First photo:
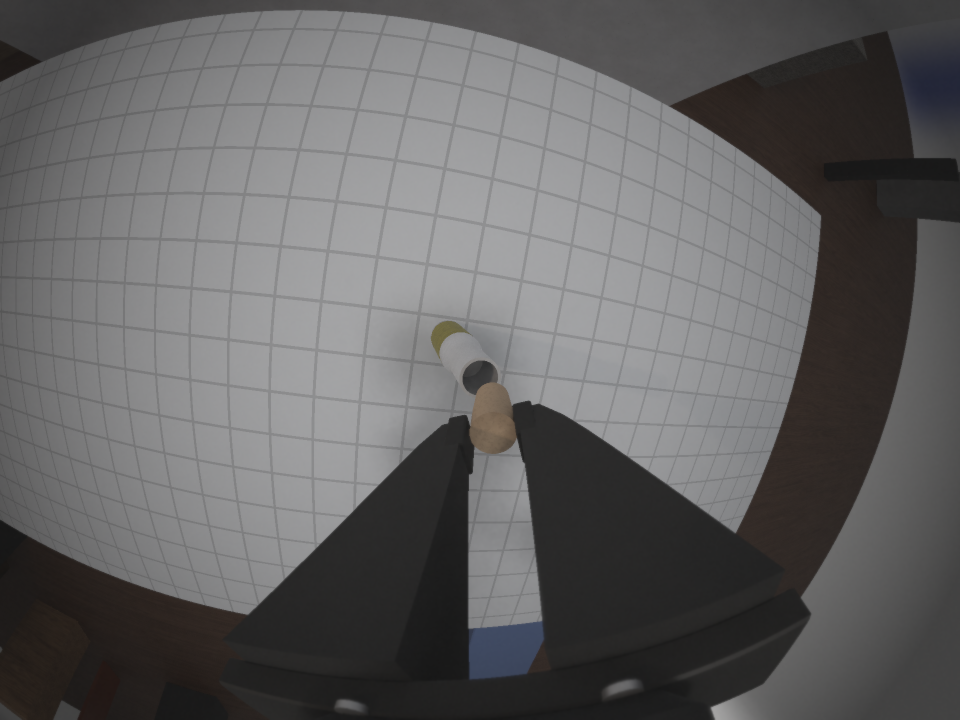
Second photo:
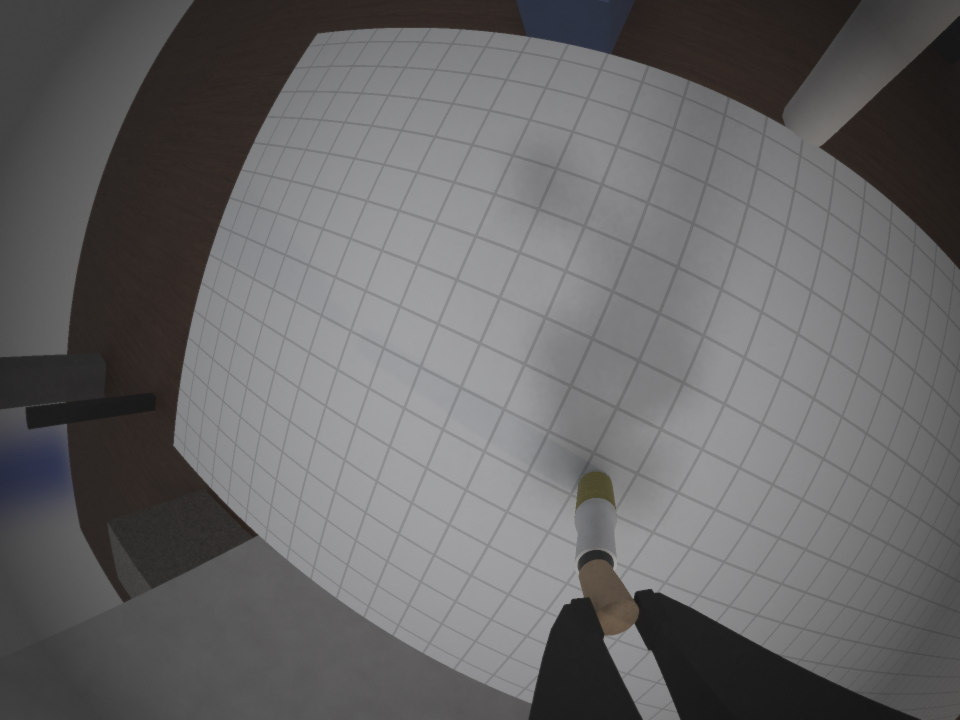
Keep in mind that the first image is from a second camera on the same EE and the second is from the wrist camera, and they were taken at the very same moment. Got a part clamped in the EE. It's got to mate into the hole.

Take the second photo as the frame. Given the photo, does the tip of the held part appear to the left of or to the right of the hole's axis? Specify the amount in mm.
Left, 0.2 mm
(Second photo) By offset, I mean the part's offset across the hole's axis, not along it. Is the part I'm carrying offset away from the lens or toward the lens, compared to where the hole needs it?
It's offset toward the lens.
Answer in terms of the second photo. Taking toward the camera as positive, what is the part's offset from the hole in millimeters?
4.6 mm
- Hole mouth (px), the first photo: [480, 378]
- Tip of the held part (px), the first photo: [492, 397]
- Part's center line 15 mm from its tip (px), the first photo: [492, 414]
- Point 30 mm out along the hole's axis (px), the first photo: [499, 402]
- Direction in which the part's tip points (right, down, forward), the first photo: [0.01, -0.33, 0.95]
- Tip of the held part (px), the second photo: [595, 573]
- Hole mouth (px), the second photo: [595, 565]
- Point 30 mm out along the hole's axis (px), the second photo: [594, 608]
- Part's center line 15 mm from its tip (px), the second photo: [605, 595]
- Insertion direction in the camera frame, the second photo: [0.27, -0.05, 0.96]
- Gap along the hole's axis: 13.3 mm
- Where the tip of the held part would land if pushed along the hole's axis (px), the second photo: [595, 556]
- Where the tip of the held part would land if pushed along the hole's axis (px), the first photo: [484, 387]
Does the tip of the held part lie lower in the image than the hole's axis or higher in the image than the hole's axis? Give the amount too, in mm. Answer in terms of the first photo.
Lower, 4.3 mm
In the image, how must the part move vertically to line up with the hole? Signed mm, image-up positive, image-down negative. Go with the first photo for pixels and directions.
+4.3 mm
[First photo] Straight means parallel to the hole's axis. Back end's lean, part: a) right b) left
b
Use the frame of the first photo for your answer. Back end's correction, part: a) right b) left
a
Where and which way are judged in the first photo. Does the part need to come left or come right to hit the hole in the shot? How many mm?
Left, 1.7 mm
